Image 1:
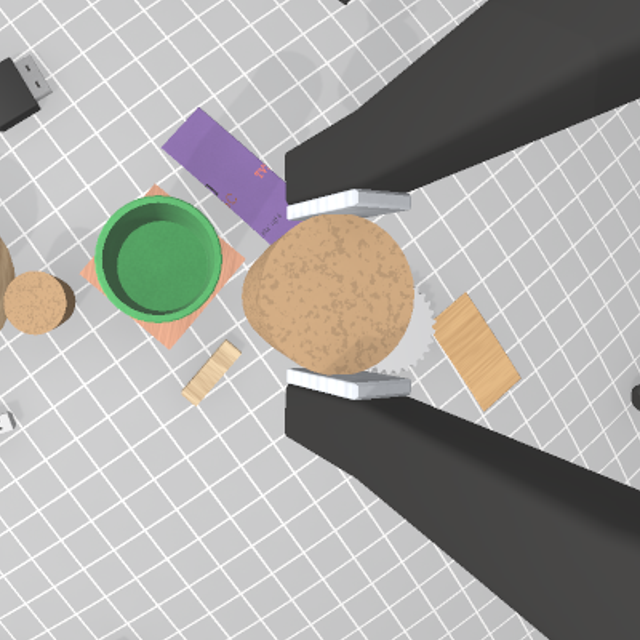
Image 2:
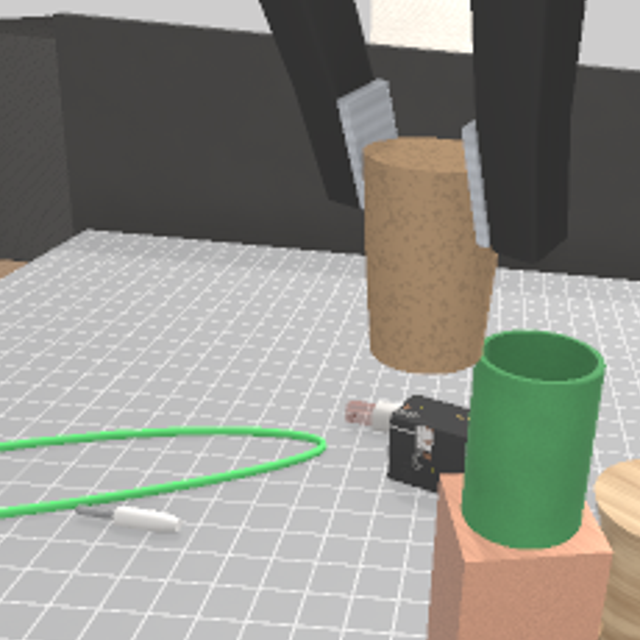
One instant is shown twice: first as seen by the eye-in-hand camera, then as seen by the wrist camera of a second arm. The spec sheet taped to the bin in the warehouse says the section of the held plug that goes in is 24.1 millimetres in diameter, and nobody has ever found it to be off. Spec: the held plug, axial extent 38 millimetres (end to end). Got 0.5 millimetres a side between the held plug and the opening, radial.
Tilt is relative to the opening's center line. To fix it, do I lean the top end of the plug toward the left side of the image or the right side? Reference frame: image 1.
Left side
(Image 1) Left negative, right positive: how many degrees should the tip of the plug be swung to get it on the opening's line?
2°
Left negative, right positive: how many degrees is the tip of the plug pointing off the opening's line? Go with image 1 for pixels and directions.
-2°
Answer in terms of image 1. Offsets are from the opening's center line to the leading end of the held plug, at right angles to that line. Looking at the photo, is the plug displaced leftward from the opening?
No
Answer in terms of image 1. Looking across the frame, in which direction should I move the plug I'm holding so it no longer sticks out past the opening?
To the left.
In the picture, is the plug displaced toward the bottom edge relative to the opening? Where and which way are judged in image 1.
Yes
